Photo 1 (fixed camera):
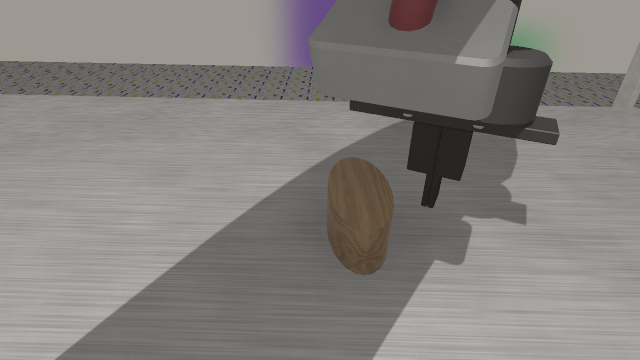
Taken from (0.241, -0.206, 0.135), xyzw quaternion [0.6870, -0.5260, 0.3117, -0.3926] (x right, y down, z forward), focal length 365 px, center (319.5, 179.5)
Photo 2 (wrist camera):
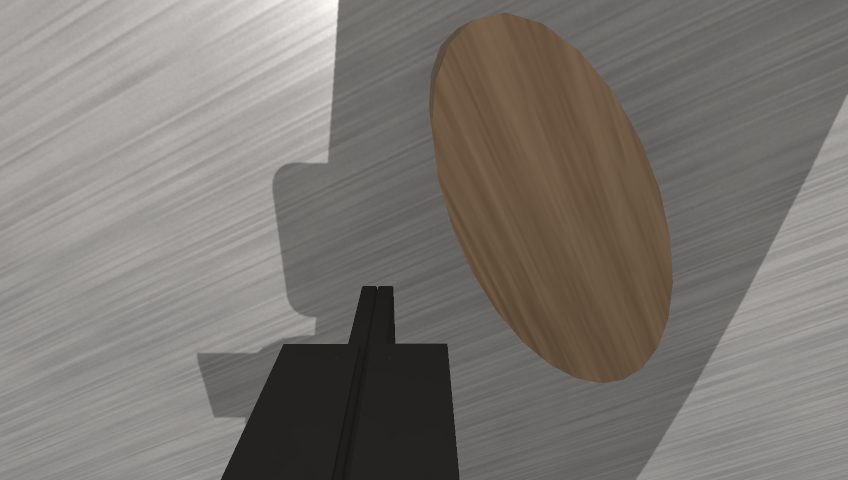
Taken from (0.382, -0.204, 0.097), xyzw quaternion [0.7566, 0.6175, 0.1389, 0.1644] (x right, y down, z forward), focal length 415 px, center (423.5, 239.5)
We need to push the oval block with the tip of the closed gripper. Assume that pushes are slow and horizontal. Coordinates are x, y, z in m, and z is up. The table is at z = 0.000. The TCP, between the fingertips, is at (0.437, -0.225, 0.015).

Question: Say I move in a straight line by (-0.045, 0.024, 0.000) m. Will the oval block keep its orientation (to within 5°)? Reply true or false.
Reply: false

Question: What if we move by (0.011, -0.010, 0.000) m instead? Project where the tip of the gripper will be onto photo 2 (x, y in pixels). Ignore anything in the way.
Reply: (352, 358)

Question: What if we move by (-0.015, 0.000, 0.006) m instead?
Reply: (359, 274)
